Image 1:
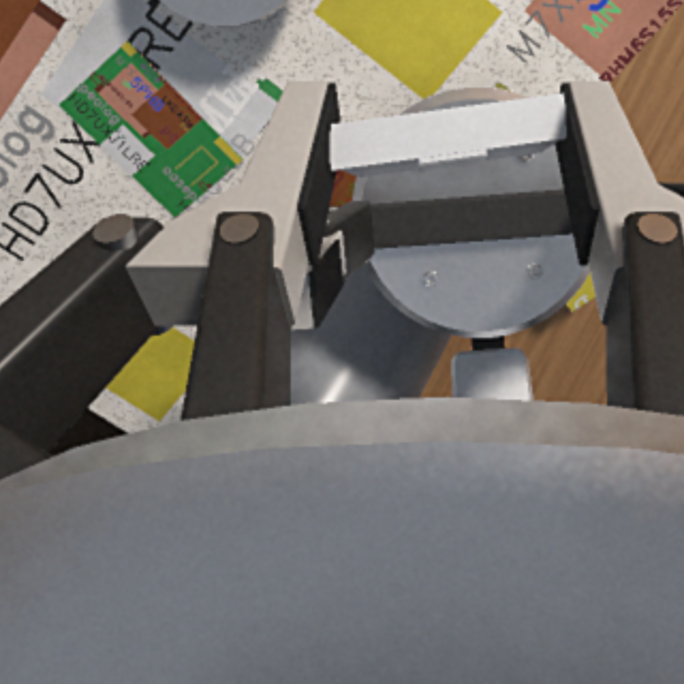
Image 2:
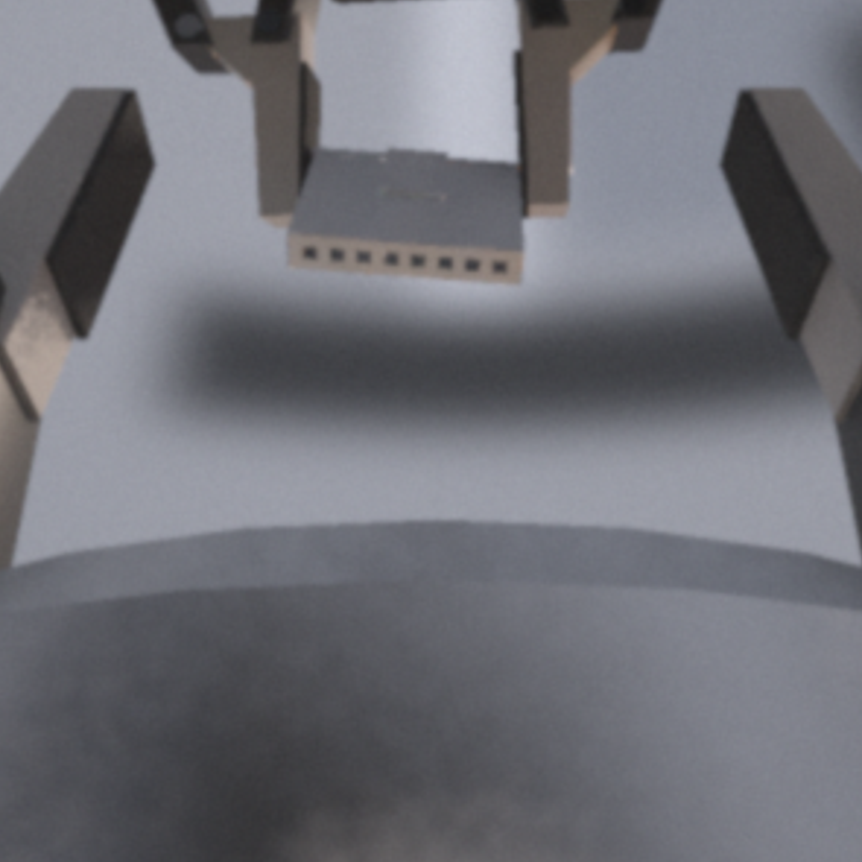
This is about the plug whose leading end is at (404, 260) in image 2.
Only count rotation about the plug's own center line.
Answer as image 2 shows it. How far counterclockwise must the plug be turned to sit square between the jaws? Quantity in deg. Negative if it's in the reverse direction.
7.8
